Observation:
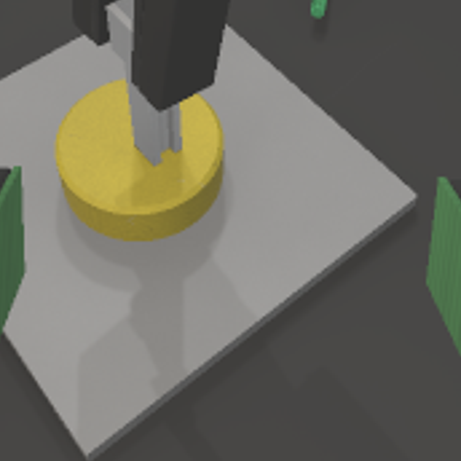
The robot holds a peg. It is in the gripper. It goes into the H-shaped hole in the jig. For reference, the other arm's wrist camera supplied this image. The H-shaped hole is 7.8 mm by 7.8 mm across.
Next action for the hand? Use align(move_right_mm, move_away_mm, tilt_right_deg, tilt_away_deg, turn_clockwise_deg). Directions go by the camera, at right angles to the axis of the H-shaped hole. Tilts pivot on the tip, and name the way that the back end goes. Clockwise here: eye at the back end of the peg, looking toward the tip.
align(0.0, 0.0, 0, 0, 0)

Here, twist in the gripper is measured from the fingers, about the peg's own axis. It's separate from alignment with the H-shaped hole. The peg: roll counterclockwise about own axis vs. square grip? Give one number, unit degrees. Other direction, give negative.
0

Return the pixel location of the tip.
(158, 146)

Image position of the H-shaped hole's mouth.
(158, 146)

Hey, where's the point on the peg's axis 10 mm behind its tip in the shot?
(155, 119)

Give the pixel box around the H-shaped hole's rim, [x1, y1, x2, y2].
[135, 128, 180, 166]

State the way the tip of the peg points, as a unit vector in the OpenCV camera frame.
[0.01, 0.65, 0.76]

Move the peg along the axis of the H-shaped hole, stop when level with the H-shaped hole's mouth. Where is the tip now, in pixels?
(158, 146)

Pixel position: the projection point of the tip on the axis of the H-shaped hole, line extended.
(158, 146)
